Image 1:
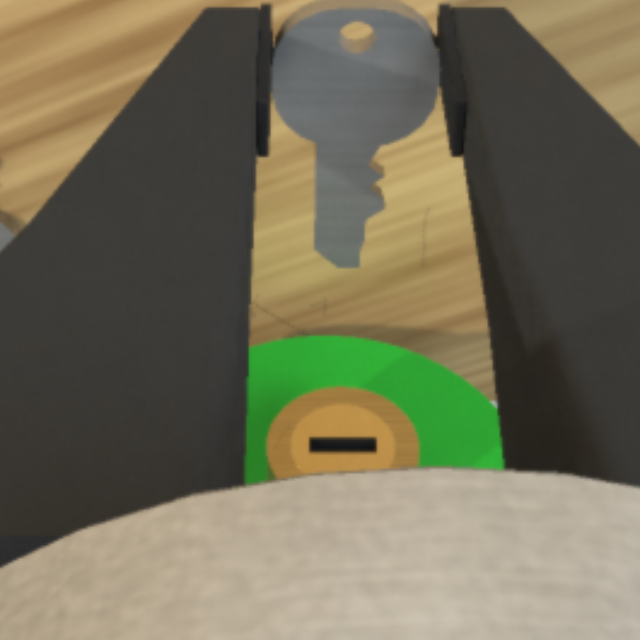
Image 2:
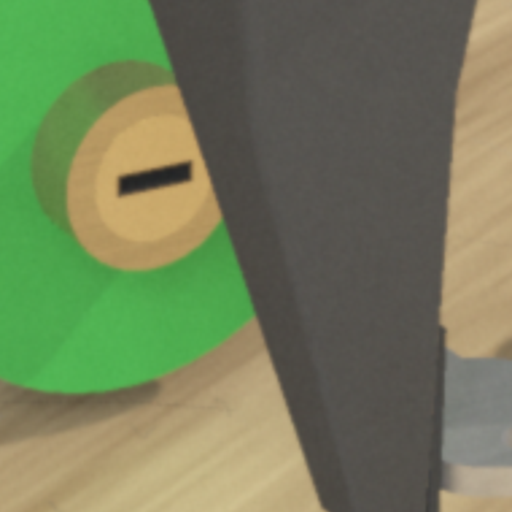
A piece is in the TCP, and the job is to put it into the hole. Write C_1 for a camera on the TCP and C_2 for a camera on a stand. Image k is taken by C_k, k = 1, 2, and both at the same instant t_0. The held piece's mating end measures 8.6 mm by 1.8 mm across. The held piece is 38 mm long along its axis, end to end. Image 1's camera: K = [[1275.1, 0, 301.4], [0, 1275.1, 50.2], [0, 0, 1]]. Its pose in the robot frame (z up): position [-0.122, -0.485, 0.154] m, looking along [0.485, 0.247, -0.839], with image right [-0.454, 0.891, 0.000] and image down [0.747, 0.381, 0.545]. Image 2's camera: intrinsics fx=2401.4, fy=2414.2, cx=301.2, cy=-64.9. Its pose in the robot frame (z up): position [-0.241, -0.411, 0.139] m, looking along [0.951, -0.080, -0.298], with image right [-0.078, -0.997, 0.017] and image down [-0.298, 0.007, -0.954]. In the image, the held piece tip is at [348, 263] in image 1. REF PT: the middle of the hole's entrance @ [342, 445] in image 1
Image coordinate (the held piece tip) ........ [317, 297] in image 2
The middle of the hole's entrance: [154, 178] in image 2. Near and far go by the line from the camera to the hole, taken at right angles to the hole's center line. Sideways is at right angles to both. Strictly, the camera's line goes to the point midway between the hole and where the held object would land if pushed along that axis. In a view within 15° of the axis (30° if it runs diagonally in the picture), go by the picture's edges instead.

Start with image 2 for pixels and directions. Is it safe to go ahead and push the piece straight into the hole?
Yes. It's lined up and straight, so slide it straight in.
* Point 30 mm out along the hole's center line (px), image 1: [347, 286]
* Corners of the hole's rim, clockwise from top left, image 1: [309, 437], [376, 437], [377, 452], [309, 452]
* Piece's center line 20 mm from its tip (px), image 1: [353, 134]
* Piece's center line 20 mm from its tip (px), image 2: [431, 383]
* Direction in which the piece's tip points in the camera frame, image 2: [-0.52, -0.27, 0.81]
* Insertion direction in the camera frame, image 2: [-0.52, -0.26, 0.81]
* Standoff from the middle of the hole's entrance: 34.0 mm
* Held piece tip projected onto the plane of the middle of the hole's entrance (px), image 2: [154, 177]
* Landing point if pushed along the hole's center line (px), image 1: [342, 446]

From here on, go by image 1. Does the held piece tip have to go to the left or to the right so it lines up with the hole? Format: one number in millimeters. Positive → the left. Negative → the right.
0.0
